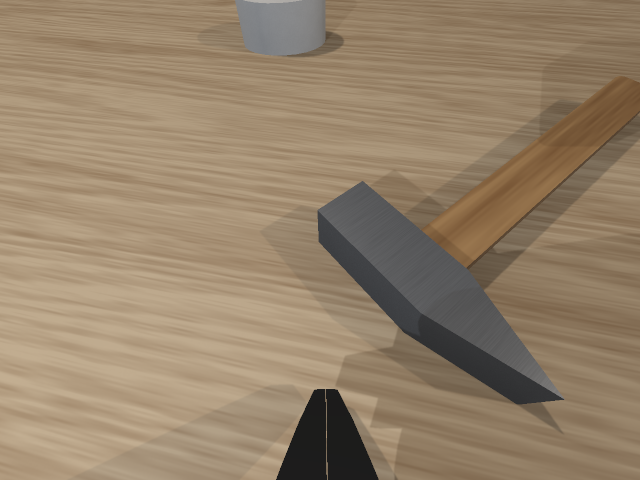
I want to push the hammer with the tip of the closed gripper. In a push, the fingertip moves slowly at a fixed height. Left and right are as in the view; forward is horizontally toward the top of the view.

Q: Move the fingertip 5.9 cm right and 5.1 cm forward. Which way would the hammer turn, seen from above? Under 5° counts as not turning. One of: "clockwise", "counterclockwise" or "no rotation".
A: counterclockwise
